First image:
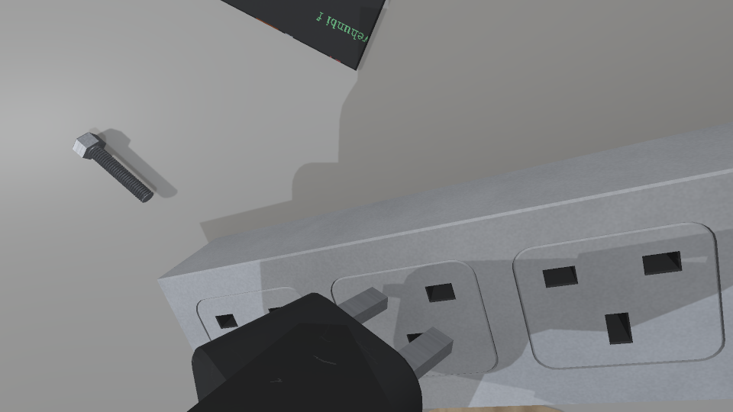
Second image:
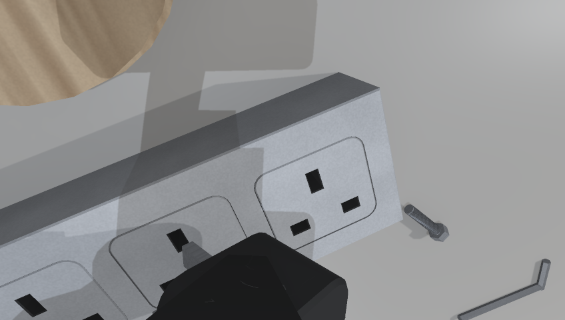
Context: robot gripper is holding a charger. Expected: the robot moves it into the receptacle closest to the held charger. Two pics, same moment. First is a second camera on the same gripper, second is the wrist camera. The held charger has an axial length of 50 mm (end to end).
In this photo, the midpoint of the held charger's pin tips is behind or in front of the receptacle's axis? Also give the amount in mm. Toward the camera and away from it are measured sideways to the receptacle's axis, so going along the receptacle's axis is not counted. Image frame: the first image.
0.0 mm
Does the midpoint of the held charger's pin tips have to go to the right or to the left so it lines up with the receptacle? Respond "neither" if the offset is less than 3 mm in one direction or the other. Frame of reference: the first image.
neither
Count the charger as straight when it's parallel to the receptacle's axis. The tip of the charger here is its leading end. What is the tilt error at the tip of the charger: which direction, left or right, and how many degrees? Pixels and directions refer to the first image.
Right, 31.1°
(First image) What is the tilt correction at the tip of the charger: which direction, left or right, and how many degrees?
Left, 31.1°
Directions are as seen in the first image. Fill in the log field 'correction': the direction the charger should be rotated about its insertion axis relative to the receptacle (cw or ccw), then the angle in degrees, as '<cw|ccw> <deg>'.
ccw 21.9
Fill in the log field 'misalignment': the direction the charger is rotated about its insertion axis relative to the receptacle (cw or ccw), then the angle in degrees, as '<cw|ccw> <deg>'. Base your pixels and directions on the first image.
cw 21.9
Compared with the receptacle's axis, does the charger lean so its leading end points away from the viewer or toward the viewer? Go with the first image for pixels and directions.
toward
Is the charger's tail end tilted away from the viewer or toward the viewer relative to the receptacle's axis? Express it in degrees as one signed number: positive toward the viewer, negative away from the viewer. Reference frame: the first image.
-6.7
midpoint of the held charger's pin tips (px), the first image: (407, 343)
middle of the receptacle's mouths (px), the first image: (412, 325)
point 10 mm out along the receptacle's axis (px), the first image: (406, 348)
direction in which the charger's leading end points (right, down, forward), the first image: [0.73, -0.26, 0.63]
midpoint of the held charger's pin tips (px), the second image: (188, 271)
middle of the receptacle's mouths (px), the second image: (188, 255)
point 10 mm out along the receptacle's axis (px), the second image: (188, 274)
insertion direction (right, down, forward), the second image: [-0.26, -0.39, 0.88]
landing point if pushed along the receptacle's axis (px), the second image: (188, 255)
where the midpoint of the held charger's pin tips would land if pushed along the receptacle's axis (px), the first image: (412, 325)
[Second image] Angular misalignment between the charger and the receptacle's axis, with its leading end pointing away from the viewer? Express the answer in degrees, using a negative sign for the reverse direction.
4.4
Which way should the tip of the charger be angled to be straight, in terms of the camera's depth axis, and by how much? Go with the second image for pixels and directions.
Toward the camera, 4.4°
